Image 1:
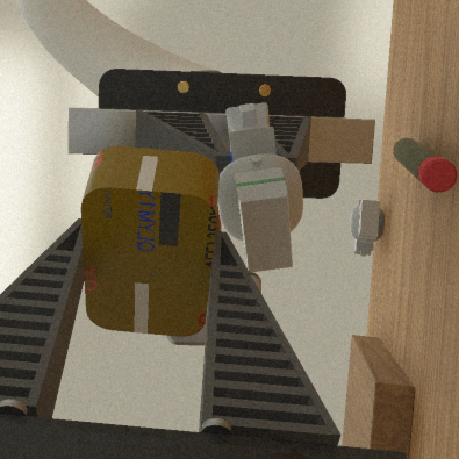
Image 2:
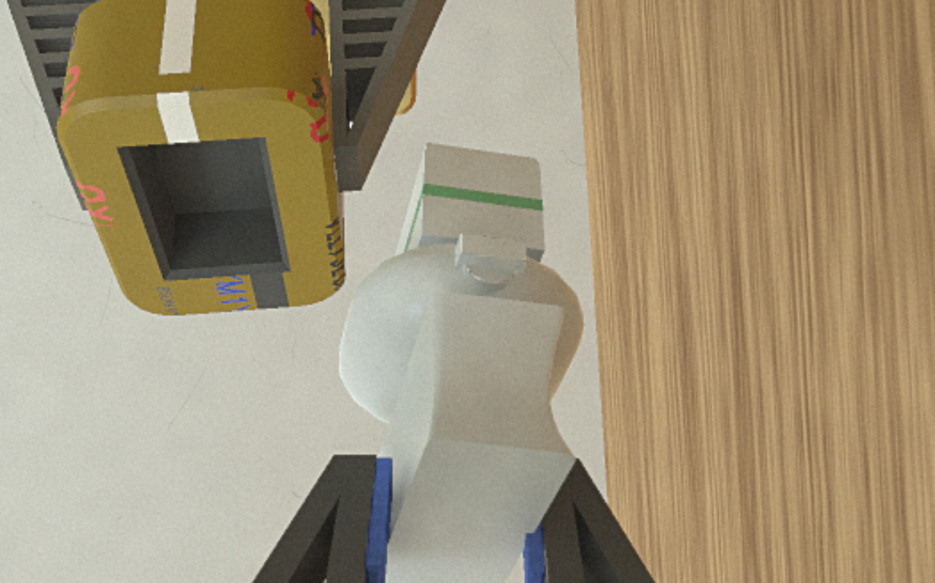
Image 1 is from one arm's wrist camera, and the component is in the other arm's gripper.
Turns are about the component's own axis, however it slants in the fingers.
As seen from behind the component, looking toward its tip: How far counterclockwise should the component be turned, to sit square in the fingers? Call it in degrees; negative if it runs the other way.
11.4

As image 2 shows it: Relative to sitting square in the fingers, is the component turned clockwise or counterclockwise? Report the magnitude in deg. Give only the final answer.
Clockwise, 11.4°
